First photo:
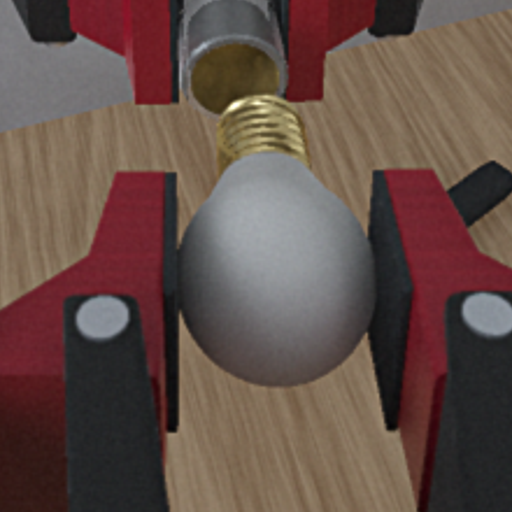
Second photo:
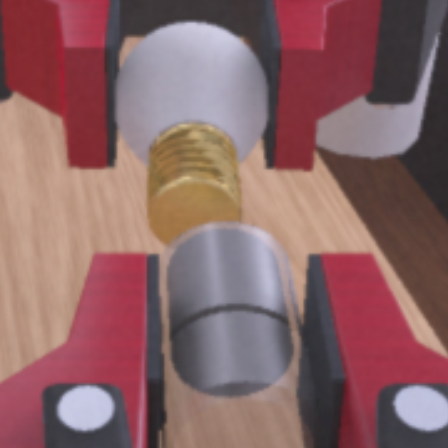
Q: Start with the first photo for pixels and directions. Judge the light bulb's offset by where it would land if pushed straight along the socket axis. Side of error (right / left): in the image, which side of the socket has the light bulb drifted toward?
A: Right

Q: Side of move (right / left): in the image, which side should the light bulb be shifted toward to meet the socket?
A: Left

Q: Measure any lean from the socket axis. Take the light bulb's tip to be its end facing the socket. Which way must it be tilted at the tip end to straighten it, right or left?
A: left

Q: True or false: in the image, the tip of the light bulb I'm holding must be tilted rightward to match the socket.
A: False

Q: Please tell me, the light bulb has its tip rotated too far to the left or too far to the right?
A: Too far to the right.

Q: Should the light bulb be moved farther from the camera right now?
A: No

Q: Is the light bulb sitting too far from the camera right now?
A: Yes
